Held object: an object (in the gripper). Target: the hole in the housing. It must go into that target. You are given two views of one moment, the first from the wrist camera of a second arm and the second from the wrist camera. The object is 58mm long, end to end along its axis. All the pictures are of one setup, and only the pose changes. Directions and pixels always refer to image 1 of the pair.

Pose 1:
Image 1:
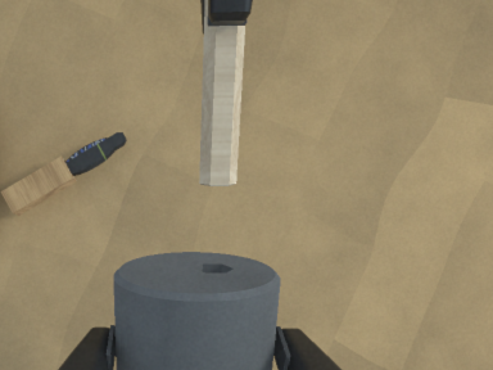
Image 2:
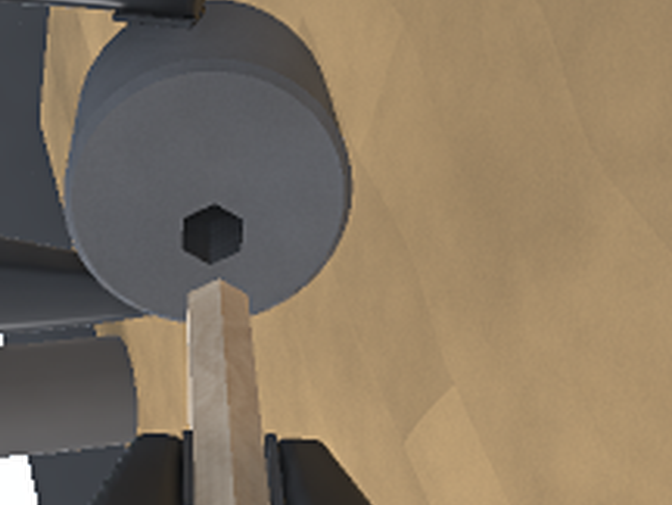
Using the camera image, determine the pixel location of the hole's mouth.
(214, 268)
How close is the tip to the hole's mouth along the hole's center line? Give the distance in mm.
26.3 mm

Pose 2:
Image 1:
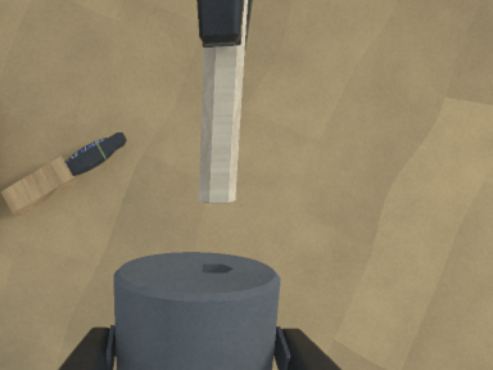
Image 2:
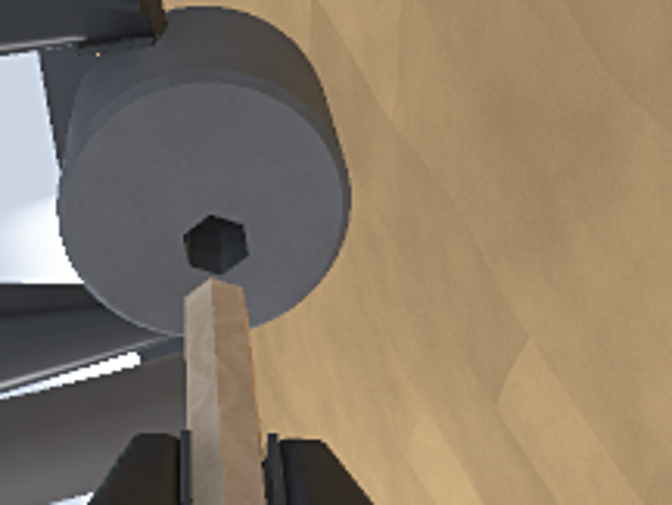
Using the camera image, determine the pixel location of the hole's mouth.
(214, 268)
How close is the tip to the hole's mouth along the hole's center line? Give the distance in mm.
21.3 mm

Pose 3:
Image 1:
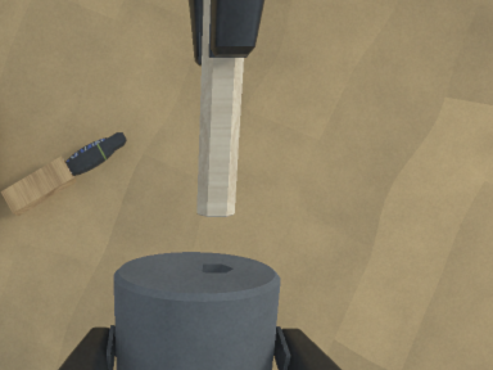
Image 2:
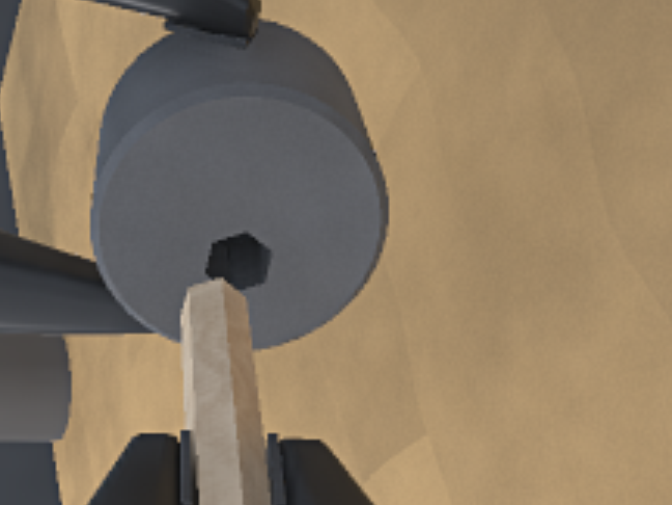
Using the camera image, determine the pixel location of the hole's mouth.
(214, 268)
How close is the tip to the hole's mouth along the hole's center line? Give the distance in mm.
18.0 mm
